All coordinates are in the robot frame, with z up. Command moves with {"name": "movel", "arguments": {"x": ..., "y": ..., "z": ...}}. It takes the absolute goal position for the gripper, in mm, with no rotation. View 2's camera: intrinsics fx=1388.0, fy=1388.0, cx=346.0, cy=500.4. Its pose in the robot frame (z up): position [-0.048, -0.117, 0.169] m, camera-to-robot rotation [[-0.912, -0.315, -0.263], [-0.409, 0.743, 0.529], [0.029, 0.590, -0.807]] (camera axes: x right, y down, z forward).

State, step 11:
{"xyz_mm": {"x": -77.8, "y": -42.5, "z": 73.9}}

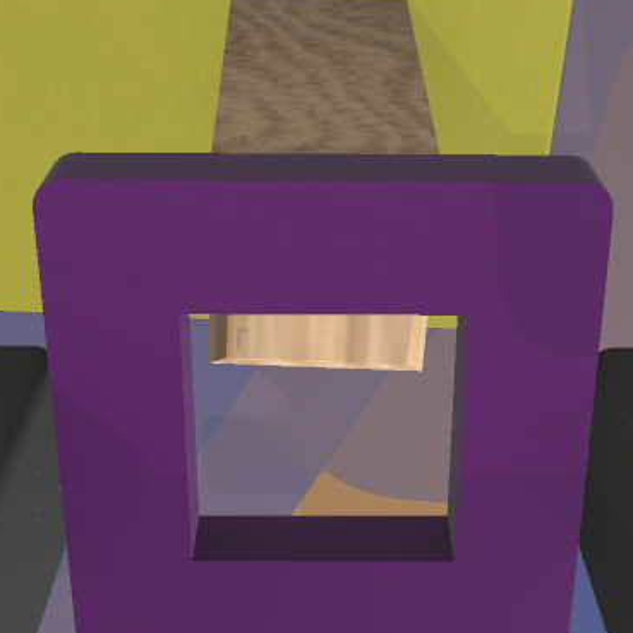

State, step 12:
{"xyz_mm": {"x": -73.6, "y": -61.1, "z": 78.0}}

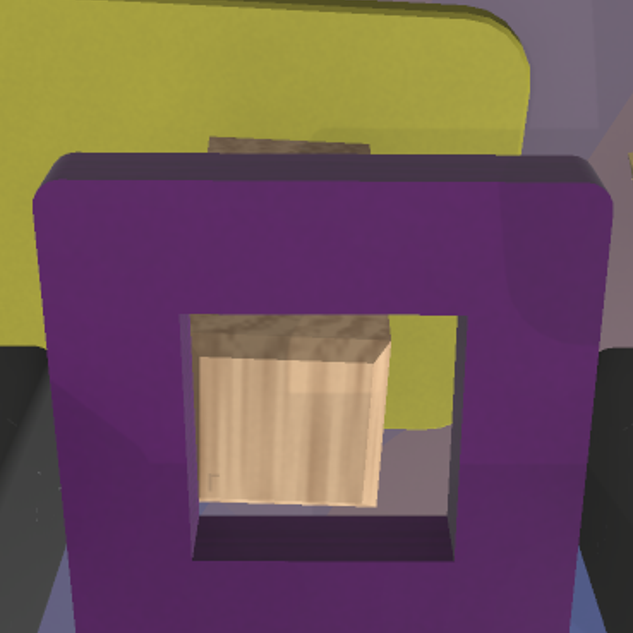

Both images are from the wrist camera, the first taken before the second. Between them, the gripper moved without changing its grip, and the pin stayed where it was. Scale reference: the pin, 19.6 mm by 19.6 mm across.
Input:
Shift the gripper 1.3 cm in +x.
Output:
{"name": "movel", "arguments": {"x": -60.6, "y": -61.1, "z": 78.0}}
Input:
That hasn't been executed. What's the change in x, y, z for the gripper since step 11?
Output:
{"x": 4.2, "y": -18.6, "z": 4.1}
